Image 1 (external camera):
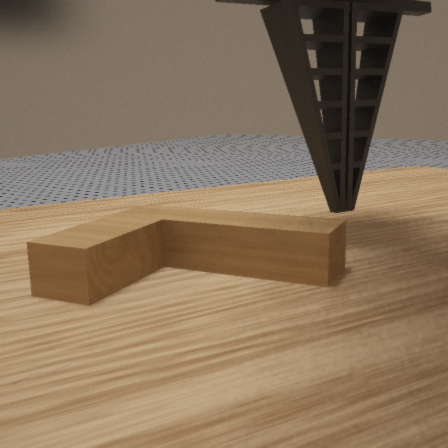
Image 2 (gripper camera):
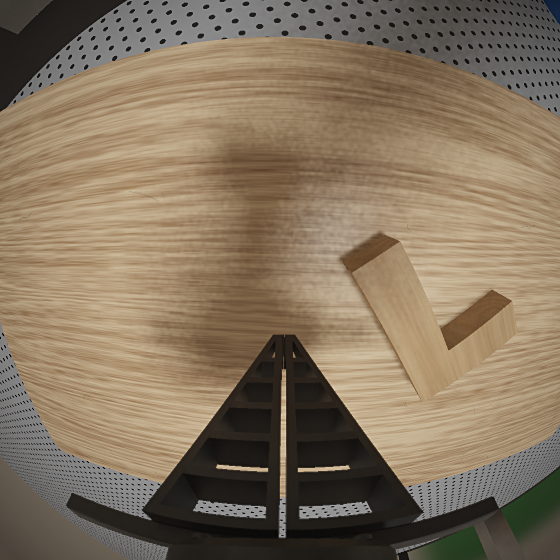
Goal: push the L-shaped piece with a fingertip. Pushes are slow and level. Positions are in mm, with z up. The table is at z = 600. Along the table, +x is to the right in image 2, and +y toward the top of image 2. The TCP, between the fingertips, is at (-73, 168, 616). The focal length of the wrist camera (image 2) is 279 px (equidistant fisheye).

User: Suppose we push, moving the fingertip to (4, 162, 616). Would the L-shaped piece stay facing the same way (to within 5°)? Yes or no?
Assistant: Yes
